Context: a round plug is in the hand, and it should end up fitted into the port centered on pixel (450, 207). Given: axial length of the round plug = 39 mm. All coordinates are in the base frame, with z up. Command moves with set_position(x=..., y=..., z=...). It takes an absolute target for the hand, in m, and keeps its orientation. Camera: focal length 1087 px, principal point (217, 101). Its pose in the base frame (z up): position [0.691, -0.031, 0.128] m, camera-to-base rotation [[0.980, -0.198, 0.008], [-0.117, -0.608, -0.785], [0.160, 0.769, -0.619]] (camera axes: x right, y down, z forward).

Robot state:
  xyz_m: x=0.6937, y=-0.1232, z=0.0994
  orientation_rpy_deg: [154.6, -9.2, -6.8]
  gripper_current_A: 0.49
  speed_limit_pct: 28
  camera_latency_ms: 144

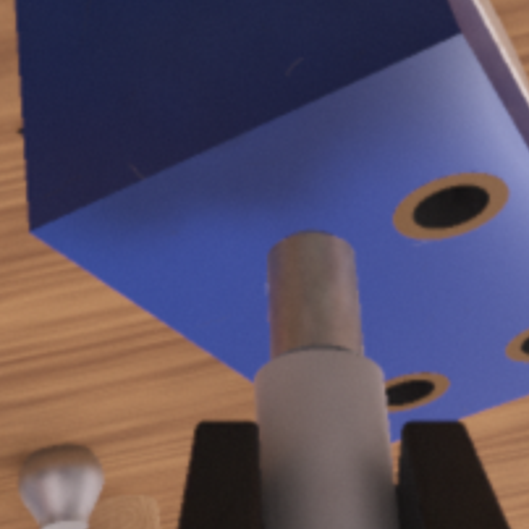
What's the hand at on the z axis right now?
0.0994 m
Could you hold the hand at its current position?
set_position(x=0.6937, y=-0.1232, z=0.0994)
